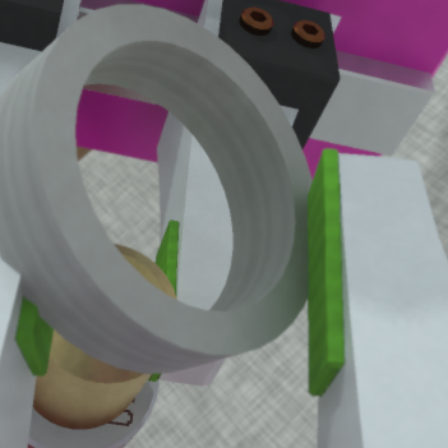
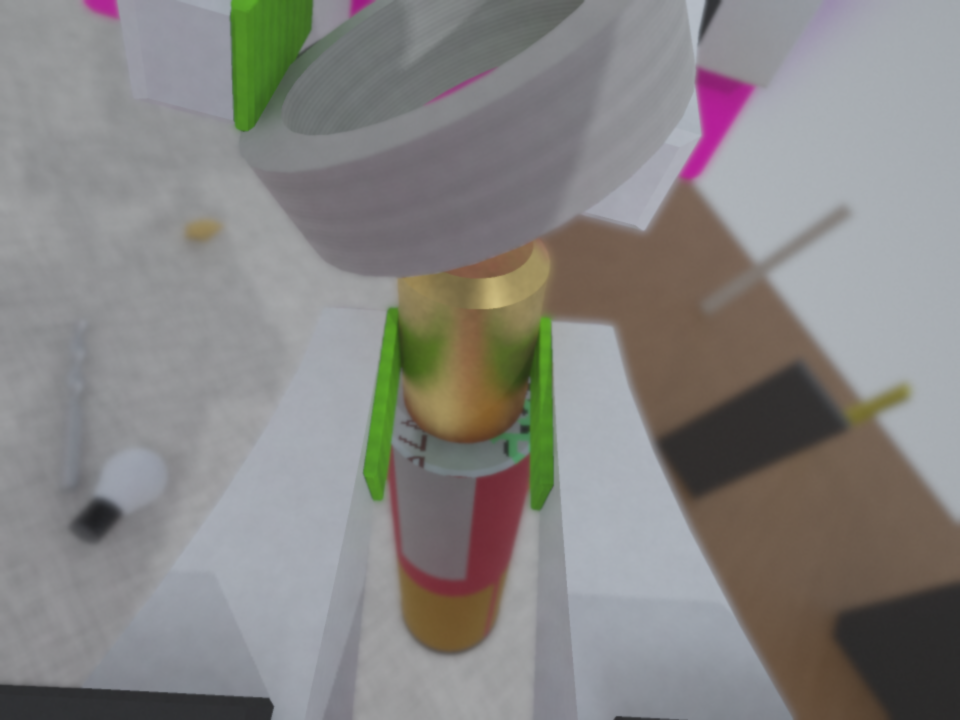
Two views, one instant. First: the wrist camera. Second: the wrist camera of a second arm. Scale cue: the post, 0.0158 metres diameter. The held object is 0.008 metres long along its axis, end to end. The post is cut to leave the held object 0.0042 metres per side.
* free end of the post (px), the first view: [109, 303]
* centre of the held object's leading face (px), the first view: [137, 204]
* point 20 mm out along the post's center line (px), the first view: [147, 217]
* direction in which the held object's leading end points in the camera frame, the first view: [-0.66, 0.32, 0.68]
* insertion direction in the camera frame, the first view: [-0.26, 0.45, 0.85]
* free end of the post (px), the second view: [474, 239]
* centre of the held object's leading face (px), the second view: [483, 137]
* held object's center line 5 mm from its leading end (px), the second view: [456, 75]
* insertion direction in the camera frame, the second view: [-0.06, 0.66, 0.75]
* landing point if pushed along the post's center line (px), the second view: [474, 270]
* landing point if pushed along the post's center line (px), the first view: [114, 261]

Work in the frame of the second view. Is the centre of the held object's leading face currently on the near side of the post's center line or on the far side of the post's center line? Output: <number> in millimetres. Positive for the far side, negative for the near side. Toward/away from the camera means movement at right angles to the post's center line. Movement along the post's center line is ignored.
-4.8

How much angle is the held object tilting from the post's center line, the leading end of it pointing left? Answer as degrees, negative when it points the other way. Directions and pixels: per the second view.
-26

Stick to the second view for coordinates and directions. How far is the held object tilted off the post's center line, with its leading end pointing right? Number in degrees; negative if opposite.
+26

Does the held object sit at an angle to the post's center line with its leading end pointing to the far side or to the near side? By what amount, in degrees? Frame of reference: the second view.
0°
